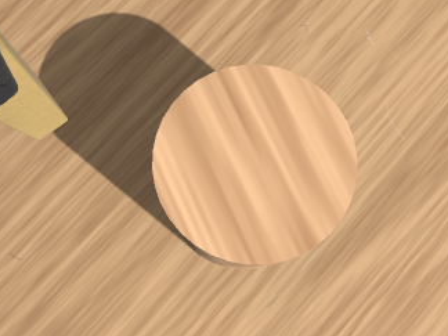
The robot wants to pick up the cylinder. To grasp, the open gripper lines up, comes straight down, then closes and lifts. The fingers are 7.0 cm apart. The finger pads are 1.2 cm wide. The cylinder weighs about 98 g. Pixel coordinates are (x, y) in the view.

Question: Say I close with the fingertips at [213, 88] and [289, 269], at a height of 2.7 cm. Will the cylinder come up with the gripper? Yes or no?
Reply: Yes
